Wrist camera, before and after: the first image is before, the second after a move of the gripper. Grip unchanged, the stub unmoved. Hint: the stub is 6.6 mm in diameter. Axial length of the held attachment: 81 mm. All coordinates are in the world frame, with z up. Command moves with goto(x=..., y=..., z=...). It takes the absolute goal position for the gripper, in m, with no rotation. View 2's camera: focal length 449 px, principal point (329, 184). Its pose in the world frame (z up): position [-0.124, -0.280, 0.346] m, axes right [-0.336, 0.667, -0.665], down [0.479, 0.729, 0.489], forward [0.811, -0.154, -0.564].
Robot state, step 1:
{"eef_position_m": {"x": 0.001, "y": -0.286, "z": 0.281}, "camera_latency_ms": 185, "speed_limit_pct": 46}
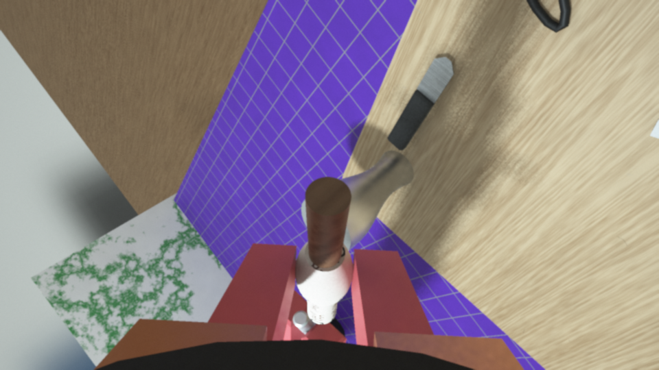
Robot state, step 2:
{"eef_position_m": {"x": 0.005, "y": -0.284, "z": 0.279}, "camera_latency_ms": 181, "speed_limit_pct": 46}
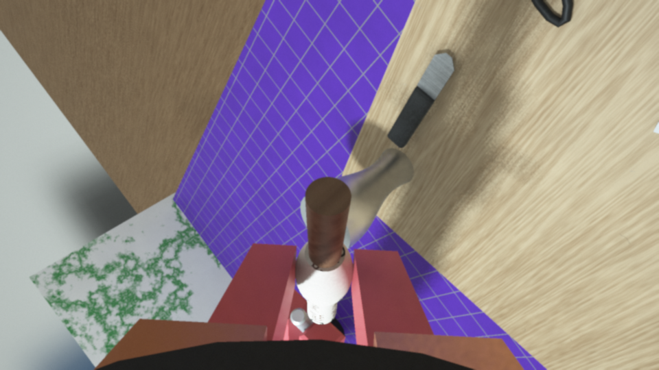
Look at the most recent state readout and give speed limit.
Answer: 46%

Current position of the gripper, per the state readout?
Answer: {"x": 0.005, "y": -0.284, "z": 0.279}
